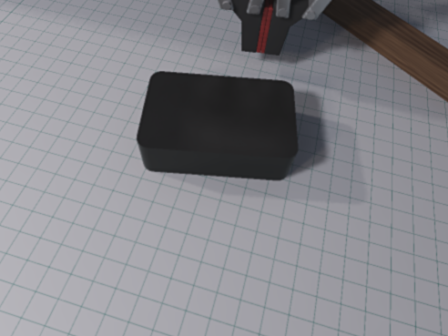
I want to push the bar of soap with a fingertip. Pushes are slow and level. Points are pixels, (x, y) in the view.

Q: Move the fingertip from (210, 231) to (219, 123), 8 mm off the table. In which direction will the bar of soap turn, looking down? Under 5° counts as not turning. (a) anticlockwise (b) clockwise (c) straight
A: c
